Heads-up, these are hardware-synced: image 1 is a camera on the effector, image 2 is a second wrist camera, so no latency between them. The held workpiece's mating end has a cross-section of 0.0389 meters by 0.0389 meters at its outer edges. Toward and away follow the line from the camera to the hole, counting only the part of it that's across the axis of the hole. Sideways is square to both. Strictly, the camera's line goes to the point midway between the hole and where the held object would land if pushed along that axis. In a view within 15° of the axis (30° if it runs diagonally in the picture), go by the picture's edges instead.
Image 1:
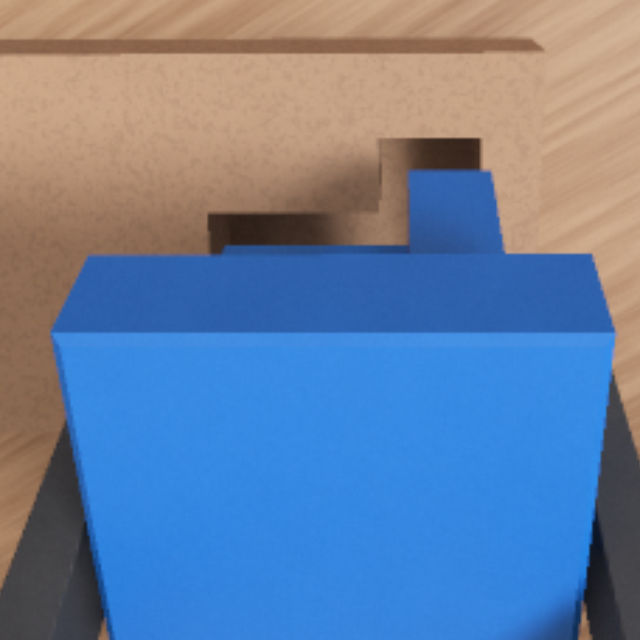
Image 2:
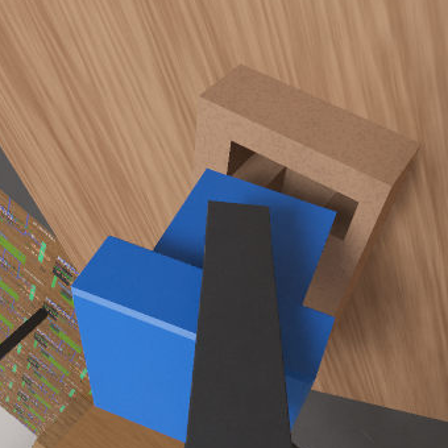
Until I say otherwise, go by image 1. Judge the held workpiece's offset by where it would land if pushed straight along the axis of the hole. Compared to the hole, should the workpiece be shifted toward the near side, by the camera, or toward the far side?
Toward the far side, 1.2 mm.
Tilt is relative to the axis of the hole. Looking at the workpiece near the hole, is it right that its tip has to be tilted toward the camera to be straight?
No
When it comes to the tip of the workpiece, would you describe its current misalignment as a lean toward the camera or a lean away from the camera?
Toward
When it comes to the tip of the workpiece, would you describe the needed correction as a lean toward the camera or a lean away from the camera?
Away
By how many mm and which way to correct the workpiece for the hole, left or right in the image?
2.4 mm left
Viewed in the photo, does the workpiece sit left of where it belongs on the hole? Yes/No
No
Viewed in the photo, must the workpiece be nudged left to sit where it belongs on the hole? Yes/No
Yes
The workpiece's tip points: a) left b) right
a
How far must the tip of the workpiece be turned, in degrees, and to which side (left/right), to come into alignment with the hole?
2 degrees, right
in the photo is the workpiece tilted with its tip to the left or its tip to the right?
left
